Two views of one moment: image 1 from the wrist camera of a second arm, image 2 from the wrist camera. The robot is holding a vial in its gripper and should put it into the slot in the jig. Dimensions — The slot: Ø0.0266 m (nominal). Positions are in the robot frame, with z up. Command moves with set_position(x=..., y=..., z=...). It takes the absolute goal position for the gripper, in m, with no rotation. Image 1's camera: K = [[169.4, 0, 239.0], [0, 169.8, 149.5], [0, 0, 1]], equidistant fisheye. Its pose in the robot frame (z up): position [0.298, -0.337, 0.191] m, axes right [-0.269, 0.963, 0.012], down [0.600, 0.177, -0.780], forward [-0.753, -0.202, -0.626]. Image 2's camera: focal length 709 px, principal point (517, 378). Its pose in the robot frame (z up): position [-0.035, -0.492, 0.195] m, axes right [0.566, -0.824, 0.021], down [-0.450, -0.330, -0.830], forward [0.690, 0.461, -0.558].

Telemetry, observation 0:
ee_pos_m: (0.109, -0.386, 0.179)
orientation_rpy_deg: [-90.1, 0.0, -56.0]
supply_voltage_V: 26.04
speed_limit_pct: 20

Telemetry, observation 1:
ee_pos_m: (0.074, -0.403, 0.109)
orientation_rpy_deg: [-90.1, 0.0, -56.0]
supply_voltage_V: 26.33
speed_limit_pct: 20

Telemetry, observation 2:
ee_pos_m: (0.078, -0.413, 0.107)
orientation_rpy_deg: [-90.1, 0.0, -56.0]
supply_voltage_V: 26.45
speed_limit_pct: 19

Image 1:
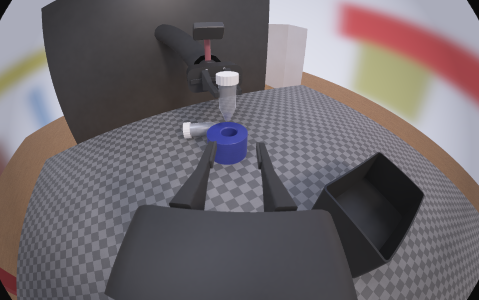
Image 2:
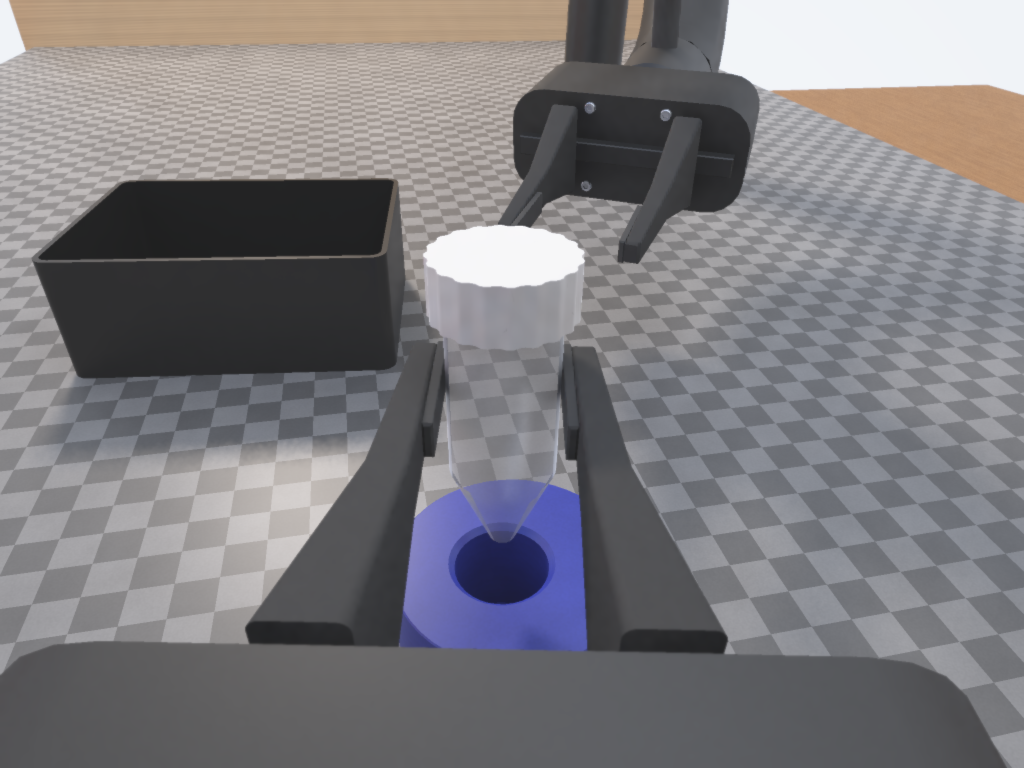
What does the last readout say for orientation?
[-90.1, 0.0, -56.0]

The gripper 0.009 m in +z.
set_position(x=0.078, y=-0.413, z=0.116)
